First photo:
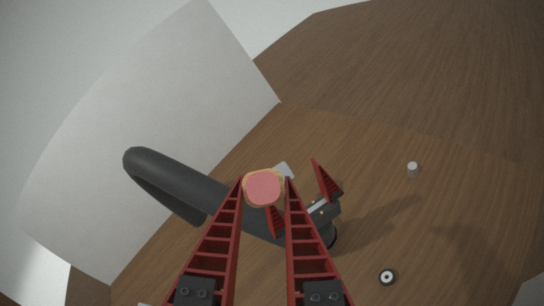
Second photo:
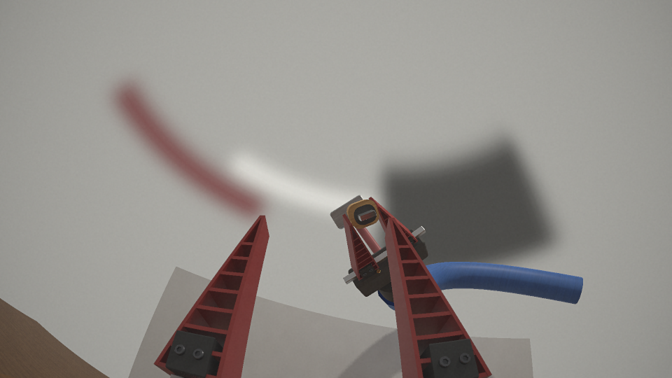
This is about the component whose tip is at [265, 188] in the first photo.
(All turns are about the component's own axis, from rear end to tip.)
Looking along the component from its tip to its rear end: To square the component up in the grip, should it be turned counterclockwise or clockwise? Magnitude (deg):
12° counterclockwise
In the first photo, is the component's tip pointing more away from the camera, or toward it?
Away
